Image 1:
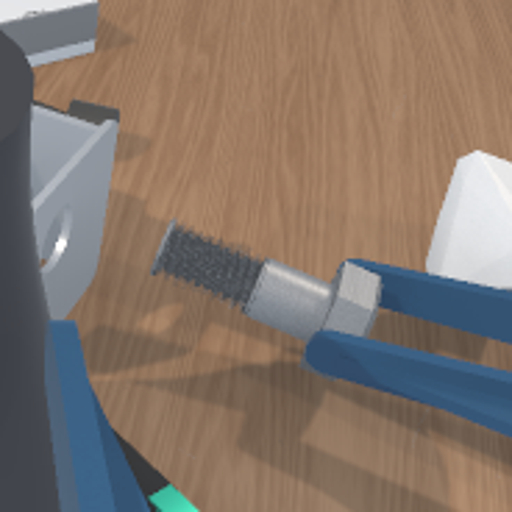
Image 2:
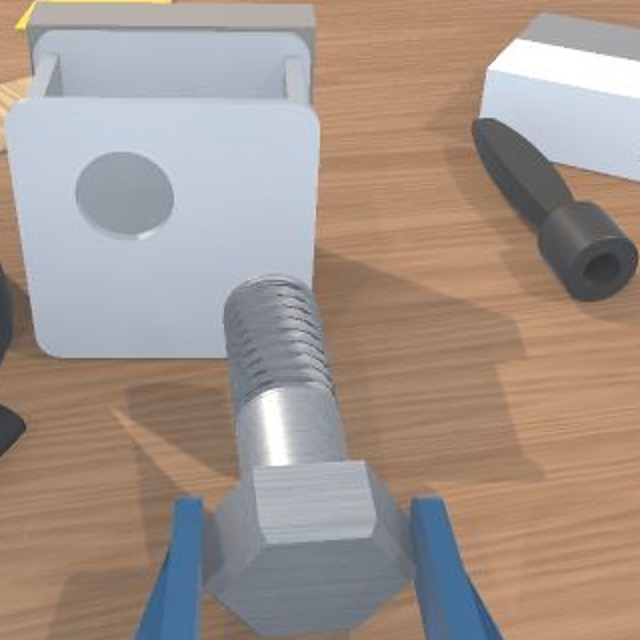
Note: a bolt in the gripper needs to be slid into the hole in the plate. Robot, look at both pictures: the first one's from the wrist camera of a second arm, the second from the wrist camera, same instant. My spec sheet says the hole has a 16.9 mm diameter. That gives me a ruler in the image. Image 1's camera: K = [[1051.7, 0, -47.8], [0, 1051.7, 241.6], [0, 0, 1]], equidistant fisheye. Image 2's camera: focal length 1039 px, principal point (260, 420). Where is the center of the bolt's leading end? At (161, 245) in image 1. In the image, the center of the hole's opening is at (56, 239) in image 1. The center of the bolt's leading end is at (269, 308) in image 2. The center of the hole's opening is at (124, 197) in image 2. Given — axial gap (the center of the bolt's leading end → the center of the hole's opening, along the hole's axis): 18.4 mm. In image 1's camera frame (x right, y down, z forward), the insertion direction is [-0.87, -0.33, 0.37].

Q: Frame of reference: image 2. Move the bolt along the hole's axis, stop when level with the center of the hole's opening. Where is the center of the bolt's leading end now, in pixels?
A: (267, 250)
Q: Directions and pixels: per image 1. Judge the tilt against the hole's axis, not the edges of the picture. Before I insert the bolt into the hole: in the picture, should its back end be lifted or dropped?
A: Lifted
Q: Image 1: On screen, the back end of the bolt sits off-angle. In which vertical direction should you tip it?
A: Up
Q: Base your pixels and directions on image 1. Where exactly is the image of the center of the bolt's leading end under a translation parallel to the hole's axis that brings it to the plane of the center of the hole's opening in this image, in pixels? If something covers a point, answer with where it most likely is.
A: (94, 221)
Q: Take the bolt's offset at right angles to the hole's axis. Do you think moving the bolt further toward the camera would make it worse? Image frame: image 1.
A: No
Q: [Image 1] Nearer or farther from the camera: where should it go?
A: nearer
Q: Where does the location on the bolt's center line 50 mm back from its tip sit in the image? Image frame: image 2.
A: (309, 559)
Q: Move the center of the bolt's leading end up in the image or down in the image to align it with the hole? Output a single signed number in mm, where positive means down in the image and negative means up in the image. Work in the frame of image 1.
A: 7
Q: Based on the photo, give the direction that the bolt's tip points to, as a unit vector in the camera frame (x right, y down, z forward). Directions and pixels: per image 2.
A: [-0.10, -0.74, 0.67]
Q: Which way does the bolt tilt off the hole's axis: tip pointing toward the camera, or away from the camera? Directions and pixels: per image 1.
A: toward
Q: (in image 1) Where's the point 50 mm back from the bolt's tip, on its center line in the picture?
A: (344, 324)
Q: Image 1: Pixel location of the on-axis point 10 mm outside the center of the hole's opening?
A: (96, 253)
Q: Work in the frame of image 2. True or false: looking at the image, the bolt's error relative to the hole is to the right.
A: True
